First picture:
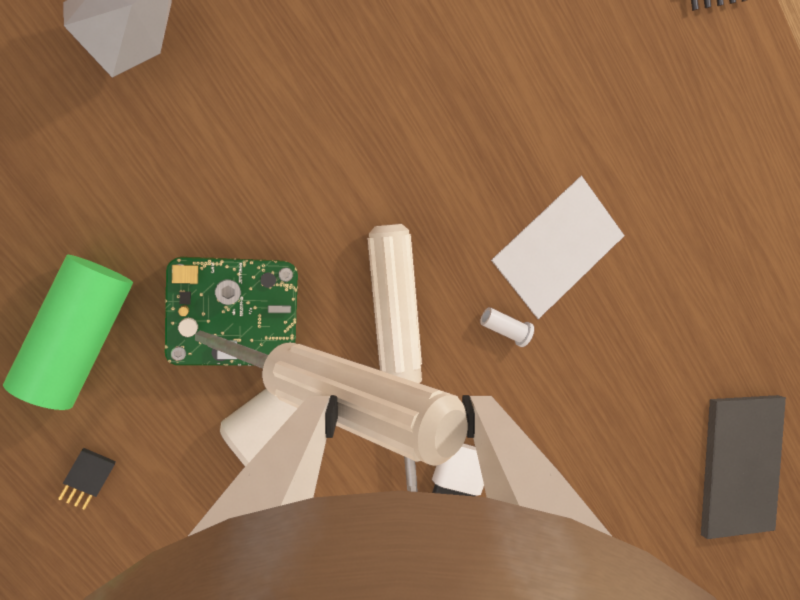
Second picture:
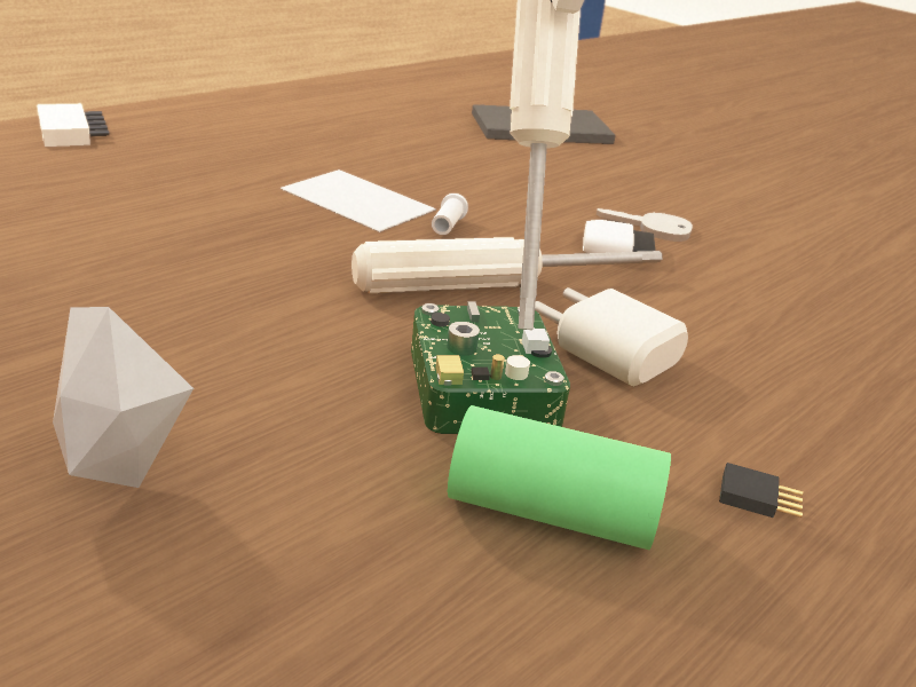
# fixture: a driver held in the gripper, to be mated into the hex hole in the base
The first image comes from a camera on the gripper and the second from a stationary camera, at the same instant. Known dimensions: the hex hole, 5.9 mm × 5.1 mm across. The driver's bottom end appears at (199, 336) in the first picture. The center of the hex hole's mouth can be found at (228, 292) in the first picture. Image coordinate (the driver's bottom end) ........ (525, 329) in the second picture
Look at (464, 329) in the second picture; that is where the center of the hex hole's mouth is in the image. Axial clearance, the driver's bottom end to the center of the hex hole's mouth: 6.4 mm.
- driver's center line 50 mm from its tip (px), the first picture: (268, 362)
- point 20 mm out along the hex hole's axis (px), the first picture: (229, 296)
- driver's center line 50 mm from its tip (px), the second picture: (537, 170)
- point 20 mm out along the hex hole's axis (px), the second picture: (470, 274)
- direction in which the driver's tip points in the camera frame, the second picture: [-0.07, 1.00, 0.04]
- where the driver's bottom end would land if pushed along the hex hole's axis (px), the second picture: (522, 346)
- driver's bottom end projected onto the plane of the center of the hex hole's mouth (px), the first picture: (200, 333)

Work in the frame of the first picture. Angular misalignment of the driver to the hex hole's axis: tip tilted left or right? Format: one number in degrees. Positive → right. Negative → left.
-28

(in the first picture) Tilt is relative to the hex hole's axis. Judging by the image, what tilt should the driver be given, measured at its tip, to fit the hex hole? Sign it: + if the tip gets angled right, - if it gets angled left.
28°

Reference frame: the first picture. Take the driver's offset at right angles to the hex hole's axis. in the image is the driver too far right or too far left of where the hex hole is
too far left

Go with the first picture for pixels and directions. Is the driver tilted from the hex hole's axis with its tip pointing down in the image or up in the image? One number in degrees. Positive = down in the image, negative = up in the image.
-4

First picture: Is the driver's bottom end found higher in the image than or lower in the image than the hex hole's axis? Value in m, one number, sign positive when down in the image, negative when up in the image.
0.017
